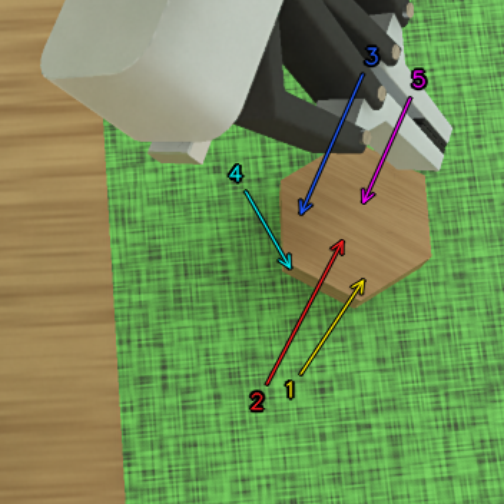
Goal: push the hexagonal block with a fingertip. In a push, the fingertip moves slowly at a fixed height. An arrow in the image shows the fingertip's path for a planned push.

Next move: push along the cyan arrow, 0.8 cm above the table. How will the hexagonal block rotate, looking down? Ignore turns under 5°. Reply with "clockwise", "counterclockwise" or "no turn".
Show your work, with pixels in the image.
The push goes from (245, 191) to (289, 267).
In the image, it goes mostly down.
The center of mass is at (352, 224).
The push's line passes left of the center of mass.
Pushing down, left of the center of mass, turns it counterclockwise.
Answer: counterclockwise
